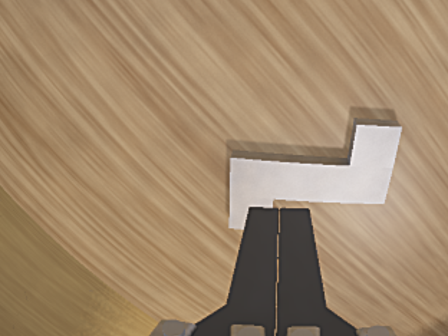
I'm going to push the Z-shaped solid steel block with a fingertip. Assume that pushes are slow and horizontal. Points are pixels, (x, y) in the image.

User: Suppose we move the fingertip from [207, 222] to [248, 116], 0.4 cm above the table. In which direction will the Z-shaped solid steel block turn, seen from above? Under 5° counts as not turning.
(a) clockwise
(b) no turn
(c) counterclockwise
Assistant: a
